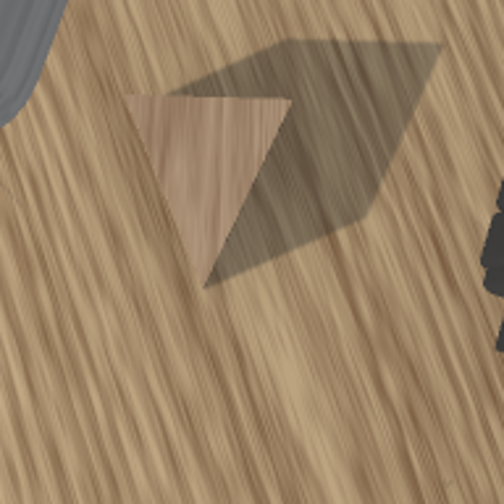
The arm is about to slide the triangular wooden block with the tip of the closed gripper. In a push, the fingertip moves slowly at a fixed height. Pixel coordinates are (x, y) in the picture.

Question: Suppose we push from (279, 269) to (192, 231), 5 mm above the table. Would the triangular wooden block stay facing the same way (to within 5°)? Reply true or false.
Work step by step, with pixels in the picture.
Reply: In the picture, it goes mostly left.
The center of mass is at (206, 165).
The push's line passes below the center of mass.
Pushing left, below the center of mass, turns it clockwise.
Answer: false
